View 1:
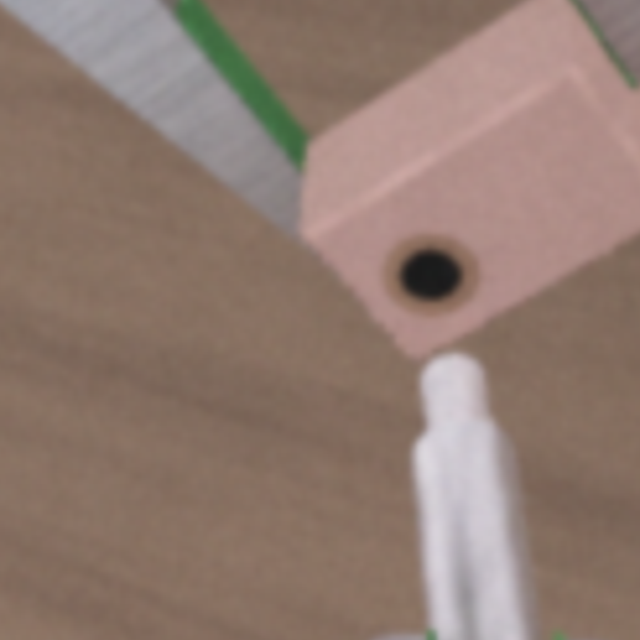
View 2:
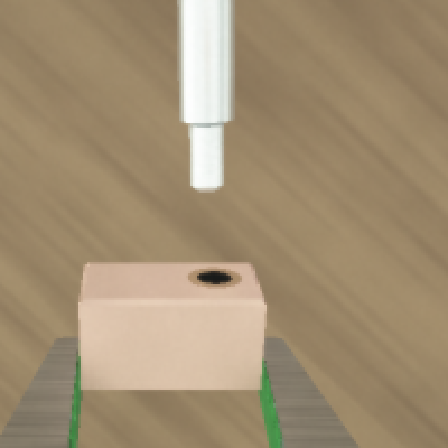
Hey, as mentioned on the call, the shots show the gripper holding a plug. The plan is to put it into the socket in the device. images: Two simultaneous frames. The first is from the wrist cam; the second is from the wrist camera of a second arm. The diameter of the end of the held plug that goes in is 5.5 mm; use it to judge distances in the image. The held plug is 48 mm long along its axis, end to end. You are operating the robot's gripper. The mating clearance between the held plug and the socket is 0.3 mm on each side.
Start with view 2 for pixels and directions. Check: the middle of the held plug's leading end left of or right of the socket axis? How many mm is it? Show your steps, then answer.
Tip at (207, 189), socket at (214, 277)
Gap along the axis ≈ 15.0 mm
Pushed straight in, it lands at (204, 275)
Its miss has a component of 10.5 px left
Scale that way ≈ 5.91 px/mm
Offset = 10.5 / 5.91 = 1.8 mm
Answer: left, 1.8 mm

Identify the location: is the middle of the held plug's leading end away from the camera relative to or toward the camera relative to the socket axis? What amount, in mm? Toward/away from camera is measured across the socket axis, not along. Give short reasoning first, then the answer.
View 2: tip at (207, 189), socket at (214, 277)
View 1: tip at (452, 373), socket at (431, 275)
Let g be the gap along the axis, d the offset away from view 2's camera, and s the offset to the right in view 2
s ≈ -1.8 mm
In view 2 it looks 14.3 mm out along the axis: 0.93 g + 0.36 d = 14.3
In view 1 it looks 1.9 mm across the axis (right is positive): 0.52 d - 0.85 s = 1.9
Solving: g = 15.1 mm, d = 0.7 mm
Answer: away, 0.7 mm

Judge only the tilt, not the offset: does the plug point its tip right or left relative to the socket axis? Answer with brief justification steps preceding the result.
Tip at (207, 189)
20 mm back along its center line: (206, 60)
If it were straight, that would be at (212, 61)
The difference has a component of 5.4 px left
At about 6.51 px/mm, that's 5.4 / 6.51 = 0.8 mm
Its rear end leans asin(0.8 / 20) = 2° that way, so its tip points right
Answer: right

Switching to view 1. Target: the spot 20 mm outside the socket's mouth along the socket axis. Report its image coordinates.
(429, 410)

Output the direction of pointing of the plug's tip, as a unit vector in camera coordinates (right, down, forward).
[-0.08, -0.75, 0.65]

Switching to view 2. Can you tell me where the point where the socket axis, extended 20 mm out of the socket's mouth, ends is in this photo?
(219, 160)

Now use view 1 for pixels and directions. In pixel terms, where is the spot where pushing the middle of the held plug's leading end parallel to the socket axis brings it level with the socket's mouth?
(452, 273)
